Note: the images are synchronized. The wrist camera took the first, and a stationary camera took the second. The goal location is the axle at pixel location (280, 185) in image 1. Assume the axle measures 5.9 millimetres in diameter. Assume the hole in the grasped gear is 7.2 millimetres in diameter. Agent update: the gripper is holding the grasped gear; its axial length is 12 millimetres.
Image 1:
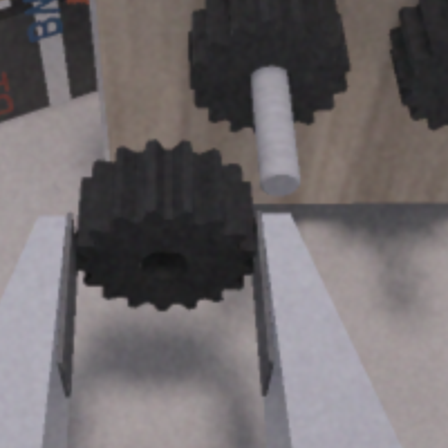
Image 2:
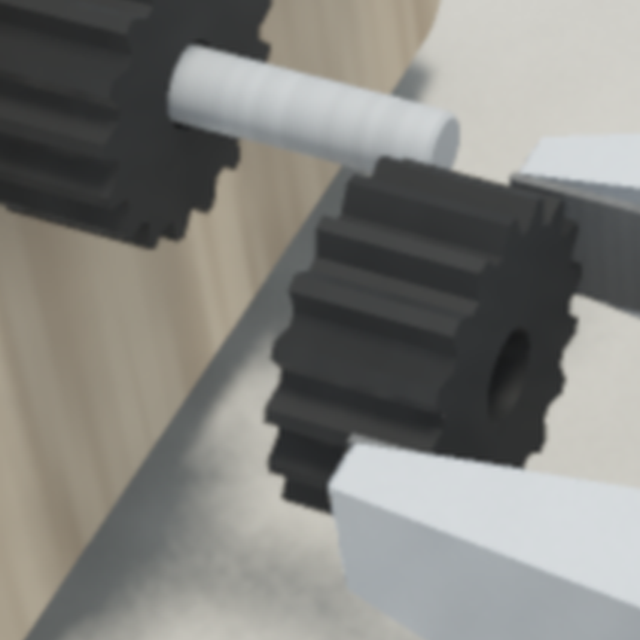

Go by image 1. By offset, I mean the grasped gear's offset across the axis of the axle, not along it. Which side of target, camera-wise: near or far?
Far.

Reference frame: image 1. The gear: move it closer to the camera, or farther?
Closer

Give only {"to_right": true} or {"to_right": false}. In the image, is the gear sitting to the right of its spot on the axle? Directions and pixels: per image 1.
{"to_right": false}

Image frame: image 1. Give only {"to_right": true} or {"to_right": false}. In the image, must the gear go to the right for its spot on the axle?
{"to_right": true}

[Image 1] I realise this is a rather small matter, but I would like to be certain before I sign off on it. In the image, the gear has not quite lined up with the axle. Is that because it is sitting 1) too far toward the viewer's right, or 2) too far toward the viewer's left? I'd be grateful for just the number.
2
